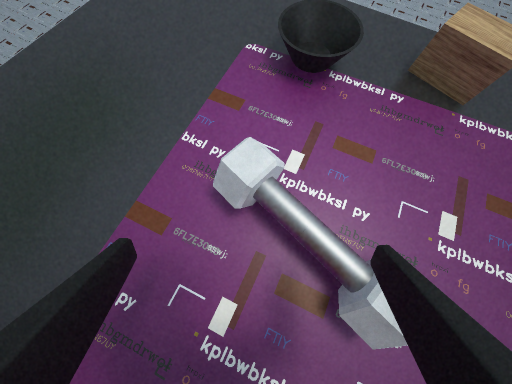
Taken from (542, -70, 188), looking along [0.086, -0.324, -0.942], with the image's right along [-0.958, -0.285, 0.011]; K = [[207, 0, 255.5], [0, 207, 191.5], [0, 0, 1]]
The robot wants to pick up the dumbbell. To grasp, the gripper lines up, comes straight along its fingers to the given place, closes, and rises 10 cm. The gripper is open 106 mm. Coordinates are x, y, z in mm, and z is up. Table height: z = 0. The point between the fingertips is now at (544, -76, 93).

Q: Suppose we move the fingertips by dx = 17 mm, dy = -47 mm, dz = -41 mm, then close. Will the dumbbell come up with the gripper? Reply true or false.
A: false

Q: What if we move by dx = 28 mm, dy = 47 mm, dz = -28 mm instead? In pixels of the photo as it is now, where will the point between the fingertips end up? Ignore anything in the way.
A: (175, 329)

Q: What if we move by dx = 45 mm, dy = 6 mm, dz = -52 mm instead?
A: (188, 244)

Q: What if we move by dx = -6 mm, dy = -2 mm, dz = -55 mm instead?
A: (262, 256)
